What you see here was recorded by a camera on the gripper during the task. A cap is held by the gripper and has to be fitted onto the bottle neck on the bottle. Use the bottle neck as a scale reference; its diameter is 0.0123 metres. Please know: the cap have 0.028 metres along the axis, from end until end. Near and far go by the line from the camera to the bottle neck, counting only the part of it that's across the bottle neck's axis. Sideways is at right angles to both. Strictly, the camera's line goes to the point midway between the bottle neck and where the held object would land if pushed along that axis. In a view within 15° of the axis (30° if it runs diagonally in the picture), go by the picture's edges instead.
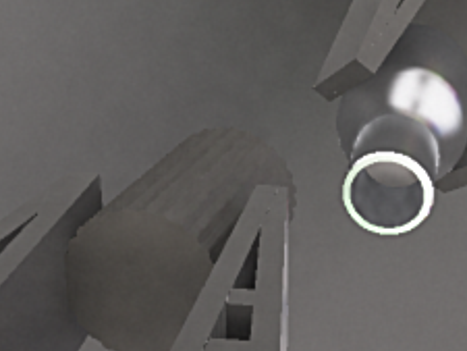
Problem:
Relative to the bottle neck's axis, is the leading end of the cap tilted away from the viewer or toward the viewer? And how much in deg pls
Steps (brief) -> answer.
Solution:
Leading end at [230, 191]
20 mm back along its center line: [170, 256]
If it were straight, that would be at [186, 269]
The difference has a component of 6.0 px toward the viewer
At about 7.38 px/mm, that's 6.0 / 7.38 = 0.8 mm
Its back end leans asin(0.8 / 20) = 2° that way, so its leading end points away from the viewer
Final answer: 2° away

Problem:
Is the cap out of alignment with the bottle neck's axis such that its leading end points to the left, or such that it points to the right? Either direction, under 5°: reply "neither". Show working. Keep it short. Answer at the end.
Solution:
Leading end at [230, 191]
20 mm back along its center line: [170, 256]
If it were straight, that would be at [186, 269]
The difference has a component of 20.0 px to the left
At about 8.84 px/mm, that's 20.0 / 8.84 = 2.3 mm
Its back end leans asin(2.3 / 20) = 7° that way, so its leading end points to the right
Final answer: Right
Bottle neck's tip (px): [387, 195]
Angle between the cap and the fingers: 7°
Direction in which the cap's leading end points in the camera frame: [0.15, -0.29, 0.94]
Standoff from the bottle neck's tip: 1.2 mm
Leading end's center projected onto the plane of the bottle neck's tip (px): [232, 187]
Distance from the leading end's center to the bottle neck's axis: 20.9 mm
